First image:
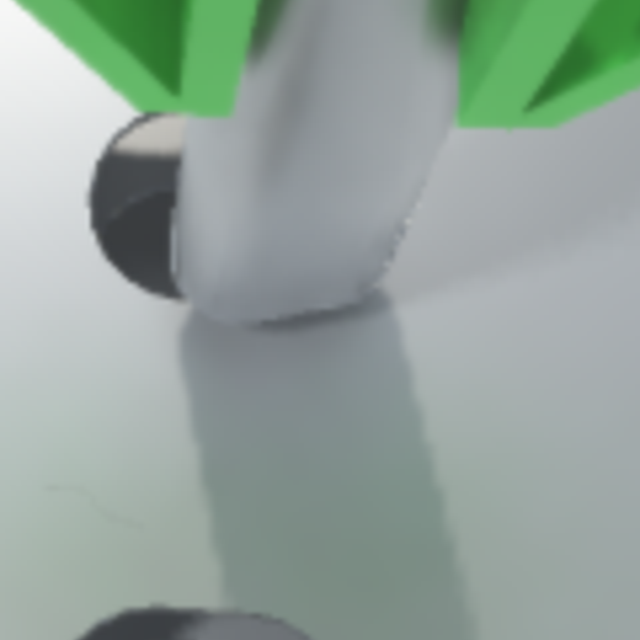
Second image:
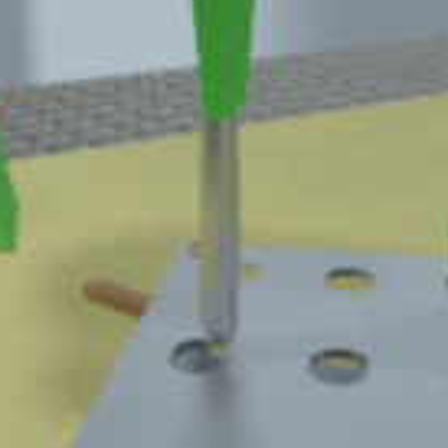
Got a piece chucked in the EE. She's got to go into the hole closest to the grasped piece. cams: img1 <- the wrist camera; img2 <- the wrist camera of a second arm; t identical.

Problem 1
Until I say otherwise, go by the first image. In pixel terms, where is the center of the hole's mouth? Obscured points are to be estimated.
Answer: (232, 204)

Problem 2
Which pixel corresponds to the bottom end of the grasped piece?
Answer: (277, 262)

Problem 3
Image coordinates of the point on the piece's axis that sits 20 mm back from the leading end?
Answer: (301, 178)

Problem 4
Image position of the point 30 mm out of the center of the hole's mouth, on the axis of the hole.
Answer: (254, 63)

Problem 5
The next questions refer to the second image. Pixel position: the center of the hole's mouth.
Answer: (199, 355)

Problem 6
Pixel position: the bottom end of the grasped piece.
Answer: (219, 339)

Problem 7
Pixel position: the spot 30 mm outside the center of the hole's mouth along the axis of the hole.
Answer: (198, 218)

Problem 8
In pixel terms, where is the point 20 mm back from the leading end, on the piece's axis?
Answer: (219, 248)

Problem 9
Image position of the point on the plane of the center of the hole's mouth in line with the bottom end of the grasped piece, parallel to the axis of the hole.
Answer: (219, 351)

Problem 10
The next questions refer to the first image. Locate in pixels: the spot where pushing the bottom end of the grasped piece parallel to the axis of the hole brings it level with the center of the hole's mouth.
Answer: (275, 272)

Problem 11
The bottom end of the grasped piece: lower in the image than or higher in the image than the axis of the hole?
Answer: Lower

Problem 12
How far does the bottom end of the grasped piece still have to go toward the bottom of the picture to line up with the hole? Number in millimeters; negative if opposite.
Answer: -4.0

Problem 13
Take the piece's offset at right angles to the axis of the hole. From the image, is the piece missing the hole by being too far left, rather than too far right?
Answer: No

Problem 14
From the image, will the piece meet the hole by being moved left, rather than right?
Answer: Yes

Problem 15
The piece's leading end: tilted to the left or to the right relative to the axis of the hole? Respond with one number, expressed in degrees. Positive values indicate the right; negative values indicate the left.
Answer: -1

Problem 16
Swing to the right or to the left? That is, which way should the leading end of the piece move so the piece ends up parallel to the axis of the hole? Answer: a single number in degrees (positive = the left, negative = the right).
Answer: -1

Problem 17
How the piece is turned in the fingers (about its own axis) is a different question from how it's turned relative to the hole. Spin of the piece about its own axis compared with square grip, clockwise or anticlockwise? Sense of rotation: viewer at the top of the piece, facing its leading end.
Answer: Anticlockwise

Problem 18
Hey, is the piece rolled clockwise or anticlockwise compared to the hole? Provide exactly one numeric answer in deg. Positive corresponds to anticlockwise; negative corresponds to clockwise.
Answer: +15

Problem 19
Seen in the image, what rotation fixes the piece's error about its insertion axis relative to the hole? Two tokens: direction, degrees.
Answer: clockwise 15
